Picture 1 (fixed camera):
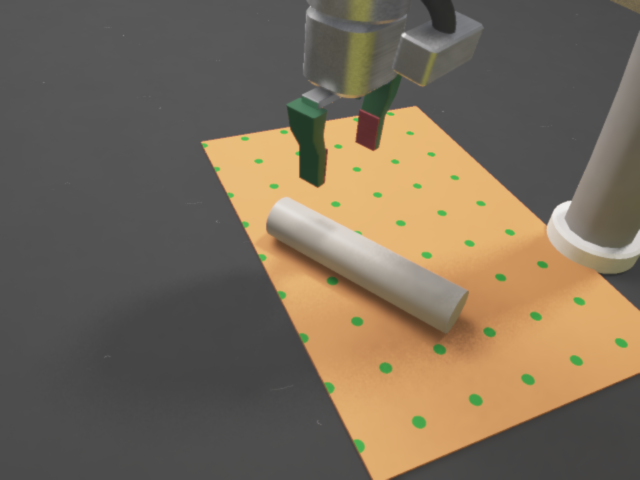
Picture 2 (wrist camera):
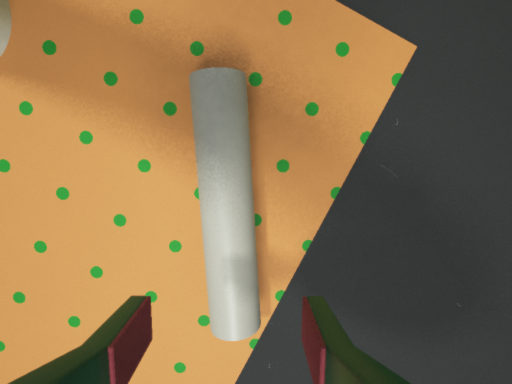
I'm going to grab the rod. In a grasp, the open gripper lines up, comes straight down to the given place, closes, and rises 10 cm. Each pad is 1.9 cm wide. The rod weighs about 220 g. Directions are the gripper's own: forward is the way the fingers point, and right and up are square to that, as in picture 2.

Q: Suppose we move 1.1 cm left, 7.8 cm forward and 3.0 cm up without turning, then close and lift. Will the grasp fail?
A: Yes.

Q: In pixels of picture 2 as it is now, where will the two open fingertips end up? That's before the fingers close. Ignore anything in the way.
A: [176, 209] and [267, 209]

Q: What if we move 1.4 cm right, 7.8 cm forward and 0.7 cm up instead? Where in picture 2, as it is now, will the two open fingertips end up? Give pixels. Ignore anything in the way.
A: [213, 242] and [301, 242]

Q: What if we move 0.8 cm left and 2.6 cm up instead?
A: [128, 255] and [283, 256]
